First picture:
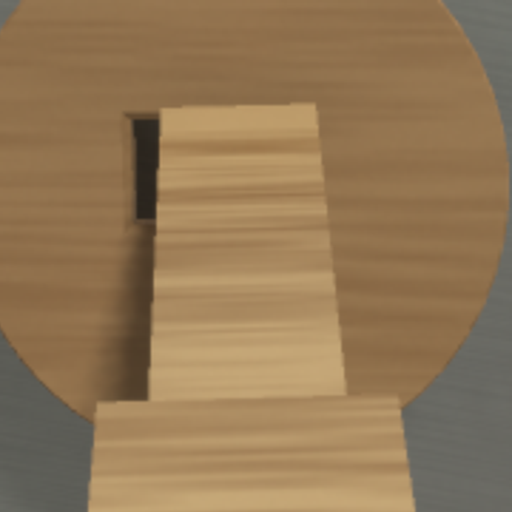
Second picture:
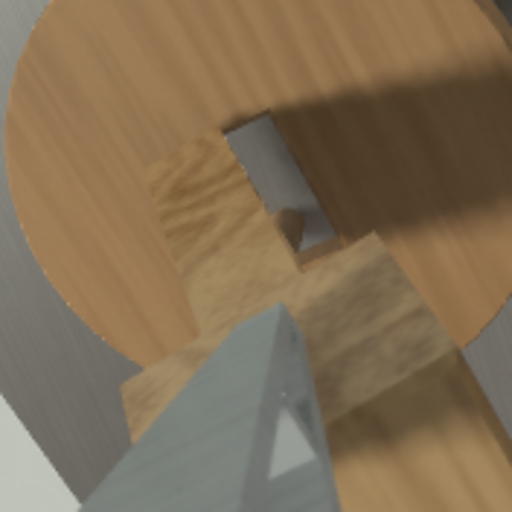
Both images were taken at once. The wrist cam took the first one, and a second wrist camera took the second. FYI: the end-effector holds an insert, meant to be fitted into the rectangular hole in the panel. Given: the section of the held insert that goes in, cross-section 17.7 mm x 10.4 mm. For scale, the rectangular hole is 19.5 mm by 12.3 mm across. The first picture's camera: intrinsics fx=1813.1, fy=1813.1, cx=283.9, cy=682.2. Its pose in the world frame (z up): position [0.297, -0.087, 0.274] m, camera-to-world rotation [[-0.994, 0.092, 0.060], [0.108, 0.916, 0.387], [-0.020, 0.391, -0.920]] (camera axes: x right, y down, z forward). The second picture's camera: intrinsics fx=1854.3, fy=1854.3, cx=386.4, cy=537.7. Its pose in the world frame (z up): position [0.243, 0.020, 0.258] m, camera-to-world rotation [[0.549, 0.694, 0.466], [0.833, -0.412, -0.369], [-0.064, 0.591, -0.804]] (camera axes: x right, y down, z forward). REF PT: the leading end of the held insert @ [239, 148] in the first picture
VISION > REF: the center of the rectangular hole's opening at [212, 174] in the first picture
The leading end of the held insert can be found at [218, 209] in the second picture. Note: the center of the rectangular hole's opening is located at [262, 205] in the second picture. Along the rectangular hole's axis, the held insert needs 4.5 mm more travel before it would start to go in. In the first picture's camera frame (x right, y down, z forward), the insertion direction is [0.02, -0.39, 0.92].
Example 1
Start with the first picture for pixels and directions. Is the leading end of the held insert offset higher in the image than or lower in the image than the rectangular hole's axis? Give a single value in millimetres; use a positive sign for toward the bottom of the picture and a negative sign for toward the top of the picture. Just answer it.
-3.5
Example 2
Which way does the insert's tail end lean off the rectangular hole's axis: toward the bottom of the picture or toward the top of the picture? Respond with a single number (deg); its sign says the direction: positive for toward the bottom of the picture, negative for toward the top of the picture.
19
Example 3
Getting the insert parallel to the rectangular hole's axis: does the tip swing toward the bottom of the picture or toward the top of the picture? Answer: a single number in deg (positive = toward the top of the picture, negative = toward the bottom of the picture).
-19
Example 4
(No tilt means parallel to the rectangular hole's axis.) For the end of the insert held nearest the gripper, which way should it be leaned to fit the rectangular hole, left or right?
left
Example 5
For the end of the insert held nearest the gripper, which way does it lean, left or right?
right
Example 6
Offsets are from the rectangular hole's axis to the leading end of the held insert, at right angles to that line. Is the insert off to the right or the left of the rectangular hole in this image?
The right
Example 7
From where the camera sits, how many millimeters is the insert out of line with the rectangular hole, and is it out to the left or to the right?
3.5 mm, to the right
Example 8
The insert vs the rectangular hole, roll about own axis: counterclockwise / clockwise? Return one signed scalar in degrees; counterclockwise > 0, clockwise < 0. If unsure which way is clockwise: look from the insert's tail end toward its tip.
1
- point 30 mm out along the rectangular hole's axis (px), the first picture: [196, 213]
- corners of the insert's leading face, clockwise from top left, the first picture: [161, 107], [315, 103], [315, 188], [166, 192]
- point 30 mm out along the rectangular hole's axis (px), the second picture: [230, 327]
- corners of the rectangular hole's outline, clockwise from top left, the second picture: [179, 158], [267, 118], [343, 251], [257, 288]
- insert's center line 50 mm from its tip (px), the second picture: [280, 342]
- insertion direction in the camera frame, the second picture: [0.06, -0.59, 0.80]
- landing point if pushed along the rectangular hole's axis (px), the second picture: [223, 193]
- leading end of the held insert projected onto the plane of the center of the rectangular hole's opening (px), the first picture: [241, 144]
